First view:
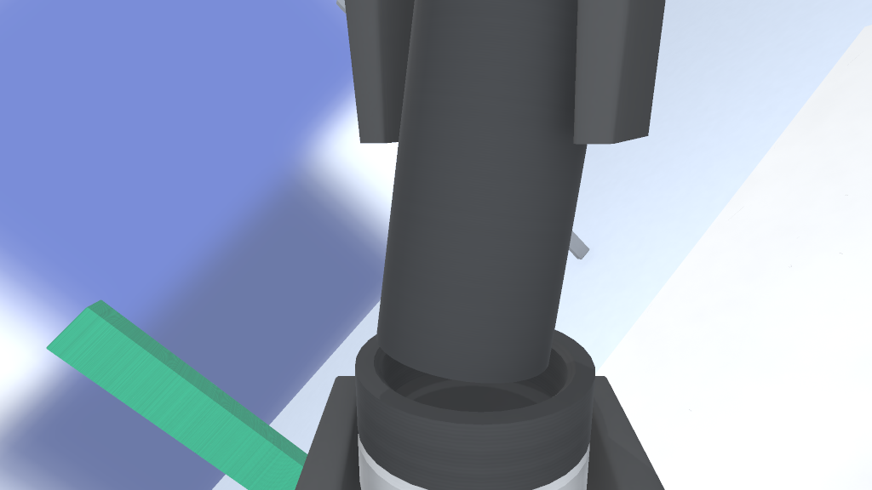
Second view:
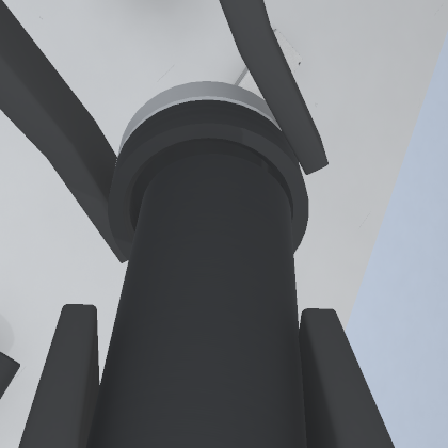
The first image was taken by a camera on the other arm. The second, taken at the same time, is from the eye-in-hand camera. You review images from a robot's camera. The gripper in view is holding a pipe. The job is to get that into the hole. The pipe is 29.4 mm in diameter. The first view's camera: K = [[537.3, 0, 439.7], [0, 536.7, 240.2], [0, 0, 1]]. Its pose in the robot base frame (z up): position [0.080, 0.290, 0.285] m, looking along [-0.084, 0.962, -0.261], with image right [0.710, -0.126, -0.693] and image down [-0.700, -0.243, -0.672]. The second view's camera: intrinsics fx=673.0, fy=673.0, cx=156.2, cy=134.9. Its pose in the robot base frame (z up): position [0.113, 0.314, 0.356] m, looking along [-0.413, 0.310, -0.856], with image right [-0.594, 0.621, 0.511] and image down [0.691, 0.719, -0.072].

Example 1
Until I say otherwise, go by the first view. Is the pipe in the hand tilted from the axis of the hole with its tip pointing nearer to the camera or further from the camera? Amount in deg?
nearer, 4 deg
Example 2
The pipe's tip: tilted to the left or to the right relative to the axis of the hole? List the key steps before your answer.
Tip at (462,344)
50 mm back along its center line: (506,38)
If it were straight, that would be at (465,31)
The difference has a component of 41.4 px to the right
At about 6.66 px/mm, that's 41.4 / 6.66 = 6.2 mm
Its rear end leans asin(6.2 / 50) = 7° that way, so its tip points to the left
Answer: left
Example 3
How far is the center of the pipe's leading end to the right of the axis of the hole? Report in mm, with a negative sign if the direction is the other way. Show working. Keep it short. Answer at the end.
Tip at (462,344), hole at (473,357)
Gap along the axis ≈ 2.7 mm
Pushed straight in, it lands at (462,358)
Its miss has a component of 11.4 px to the left
Scale that way ≈ 5.82 px/mm
Offset = 11.4 / 5.82 = 2.0 mm
Answer: -2.0
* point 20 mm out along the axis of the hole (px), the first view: (475,244)
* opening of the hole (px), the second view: (207,214)
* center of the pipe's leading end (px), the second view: (215,215)
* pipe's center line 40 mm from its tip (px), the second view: (201,387)
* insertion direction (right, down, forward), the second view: [0.05, -0.43, 0.90]
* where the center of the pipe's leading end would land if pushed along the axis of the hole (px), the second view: (214,208)
